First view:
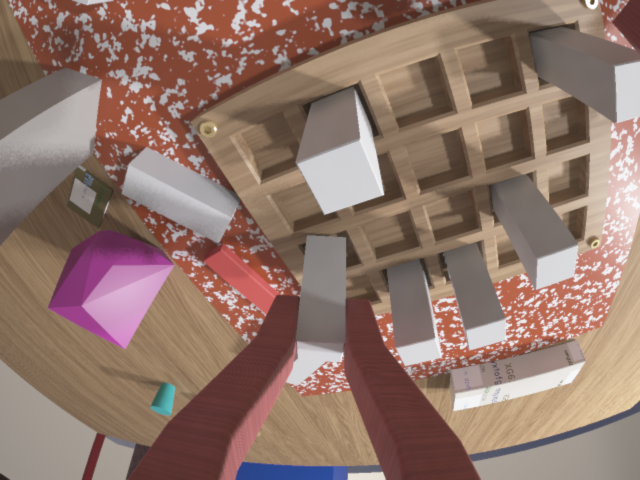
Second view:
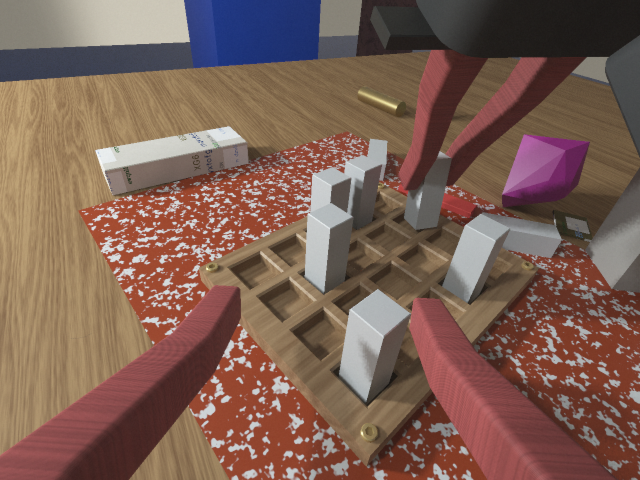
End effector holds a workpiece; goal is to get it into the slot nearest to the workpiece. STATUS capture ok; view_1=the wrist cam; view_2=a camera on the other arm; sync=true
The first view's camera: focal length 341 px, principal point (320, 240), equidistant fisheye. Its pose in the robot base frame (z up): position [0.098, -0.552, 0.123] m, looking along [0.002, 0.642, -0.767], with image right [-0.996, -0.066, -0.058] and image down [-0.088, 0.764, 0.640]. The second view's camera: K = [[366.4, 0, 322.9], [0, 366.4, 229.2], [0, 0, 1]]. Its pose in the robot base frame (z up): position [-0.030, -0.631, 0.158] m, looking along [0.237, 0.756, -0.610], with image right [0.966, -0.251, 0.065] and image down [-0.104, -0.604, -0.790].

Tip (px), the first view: (325, 248)
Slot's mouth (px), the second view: (412, 220)
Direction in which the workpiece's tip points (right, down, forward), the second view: [-0.02, 0.85, 0.53]
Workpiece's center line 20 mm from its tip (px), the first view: (323, 285)
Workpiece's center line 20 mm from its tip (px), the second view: (424, 196)
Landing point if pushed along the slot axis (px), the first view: (325, 247)
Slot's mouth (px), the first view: (331, 256)
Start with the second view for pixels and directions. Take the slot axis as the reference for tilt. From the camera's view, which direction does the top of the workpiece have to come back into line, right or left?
Right
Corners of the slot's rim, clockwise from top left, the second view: (391, 218), (409, 208), (433, 221), (416, 233)
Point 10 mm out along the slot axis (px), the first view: (330, 271)
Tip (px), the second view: (420, 222)
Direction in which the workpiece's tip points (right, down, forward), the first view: [0.05, -0.72, 0.69]
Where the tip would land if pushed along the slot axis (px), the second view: (419, 223)
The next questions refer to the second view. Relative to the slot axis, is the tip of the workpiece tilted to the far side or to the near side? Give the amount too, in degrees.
5 deg to the near side
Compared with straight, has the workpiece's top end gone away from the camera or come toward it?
Away
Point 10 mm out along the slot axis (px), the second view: (415, 208)
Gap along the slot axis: 1.1 mm
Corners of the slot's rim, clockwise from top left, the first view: (300, 246), (344, 232), (361, 265), (320, 276)
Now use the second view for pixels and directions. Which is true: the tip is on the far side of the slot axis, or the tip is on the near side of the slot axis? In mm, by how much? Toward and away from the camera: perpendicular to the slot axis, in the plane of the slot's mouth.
2.3 mm to the near side
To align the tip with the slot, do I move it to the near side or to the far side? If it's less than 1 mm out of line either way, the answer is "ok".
Far side
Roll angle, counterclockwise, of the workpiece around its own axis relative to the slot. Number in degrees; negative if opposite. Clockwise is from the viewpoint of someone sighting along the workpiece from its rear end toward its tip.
-26
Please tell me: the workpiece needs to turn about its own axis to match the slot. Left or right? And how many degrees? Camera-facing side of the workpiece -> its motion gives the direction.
26 deg right
